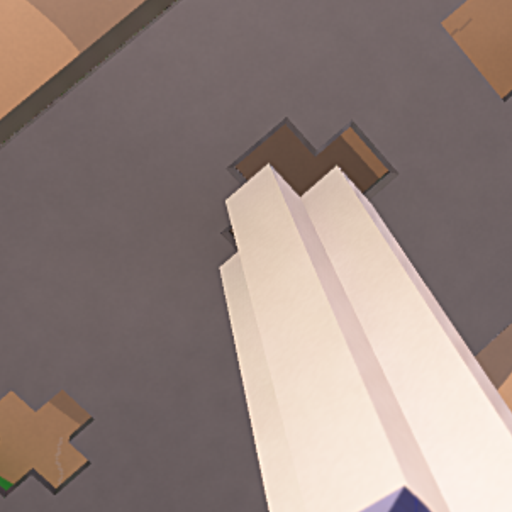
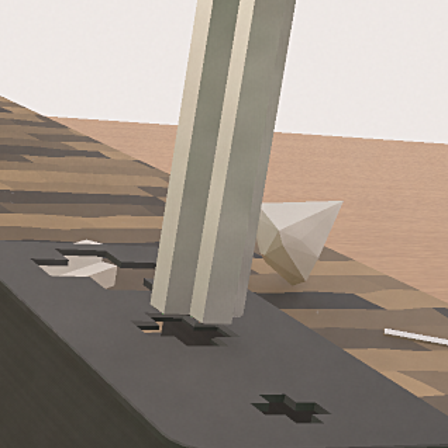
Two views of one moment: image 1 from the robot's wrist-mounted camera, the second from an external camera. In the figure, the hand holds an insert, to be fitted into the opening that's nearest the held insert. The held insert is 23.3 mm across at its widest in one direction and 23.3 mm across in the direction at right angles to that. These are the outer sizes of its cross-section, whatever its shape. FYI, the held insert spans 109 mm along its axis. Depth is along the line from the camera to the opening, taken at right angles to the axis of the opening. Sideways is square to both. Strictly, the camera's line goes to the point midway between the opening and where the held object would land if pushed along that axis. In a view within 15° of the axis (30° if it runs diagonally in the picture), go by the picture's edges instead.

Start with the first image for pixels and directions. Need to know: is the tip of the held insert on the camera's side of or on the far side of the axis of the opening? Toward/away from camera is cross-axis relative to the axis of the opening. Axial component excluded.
far side
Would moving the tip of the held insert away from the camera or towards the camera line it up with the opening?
towards
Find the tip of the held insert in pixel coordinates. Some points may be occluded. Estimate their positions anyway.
x=296, y=234
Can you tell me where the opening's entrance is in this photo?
x=311, y=203
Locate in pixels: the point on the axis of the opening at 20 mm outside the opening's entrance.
x=330, y=245
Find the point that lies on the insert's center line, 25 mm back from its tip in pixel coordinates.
x=322, y=295
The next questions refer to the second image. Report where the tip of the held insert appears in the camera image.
x=196, y=311
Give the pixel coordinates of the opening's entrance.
x=185, y=329
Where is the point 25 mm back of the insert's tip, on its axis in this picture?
x=211, y=219
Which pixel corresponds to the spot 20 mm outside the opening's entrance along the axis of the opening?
x=197, y=257
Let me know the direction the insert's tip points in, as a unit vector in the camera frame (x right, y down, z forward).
[-0.15, 0.97, 0.19]
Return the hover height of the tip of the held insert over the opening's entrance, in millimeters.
6.4
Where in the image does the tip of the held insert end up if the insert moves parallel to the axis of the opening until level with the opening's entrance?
x=192, y=334
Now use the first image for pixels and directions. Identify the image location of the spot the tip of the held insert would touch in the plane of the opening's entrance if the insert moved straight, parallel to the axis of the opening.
x=291, y=220
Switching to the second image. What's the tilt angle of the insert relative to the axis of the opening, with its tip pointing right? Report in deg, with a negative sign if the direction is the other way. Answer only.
0
